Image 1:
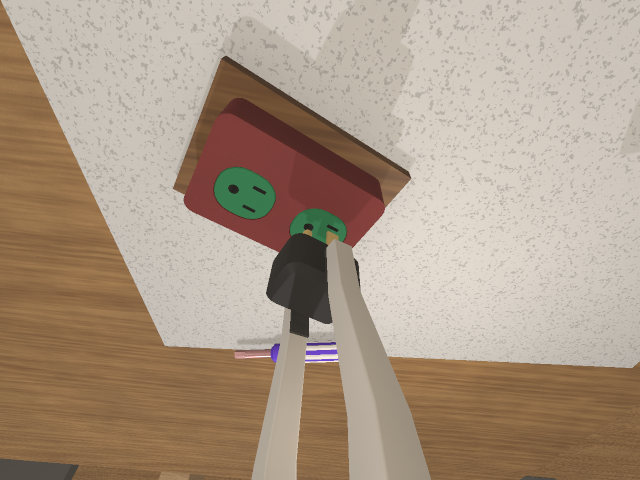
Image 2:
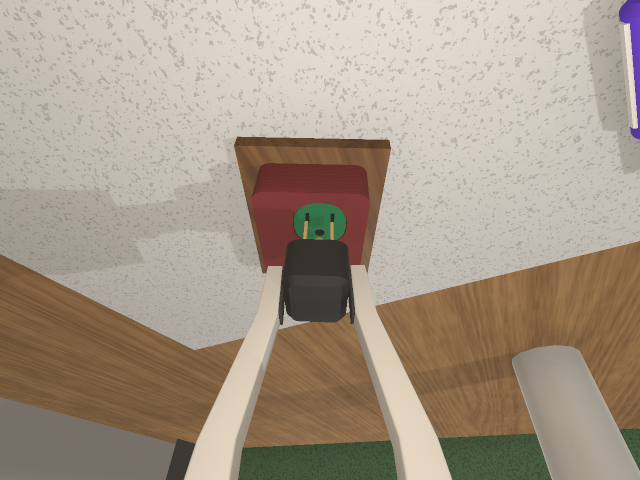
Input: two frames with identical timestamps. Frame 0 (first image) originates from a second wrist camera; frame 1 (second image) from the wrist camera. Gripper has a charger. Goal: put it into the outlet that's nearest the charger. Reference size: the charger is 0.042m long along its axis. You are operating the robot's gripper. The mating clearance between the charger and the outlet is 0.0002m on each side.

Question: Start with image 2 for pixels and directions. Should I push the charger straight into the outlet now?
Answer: Yes. It's lined up and straight, so push it straight in.
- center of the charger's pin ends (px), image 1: (317, 237)
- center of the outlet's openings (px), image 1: (318, 232)
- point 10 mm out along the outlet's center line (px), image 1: (317, 244)
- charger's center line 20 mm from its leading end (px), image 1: (315, 263)
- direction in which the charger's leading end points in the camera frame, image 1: [0.04, -0.62, 0.78]
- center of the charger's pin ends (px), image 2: (319, 232)
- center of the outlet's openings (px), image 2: (319, 224)
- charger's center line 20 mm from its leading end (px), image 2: (317, 263)
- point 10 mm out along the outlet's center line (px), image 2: (319, 239)
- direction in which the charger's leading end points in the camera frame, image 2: [0.04, -0.75, 0.66]
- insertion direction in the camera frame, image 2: [0.03, -0.75, 0.66]
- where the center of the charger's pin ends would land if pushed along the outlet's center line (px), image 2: (319, 225)
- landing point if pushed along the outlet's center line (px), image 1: (317, 231)
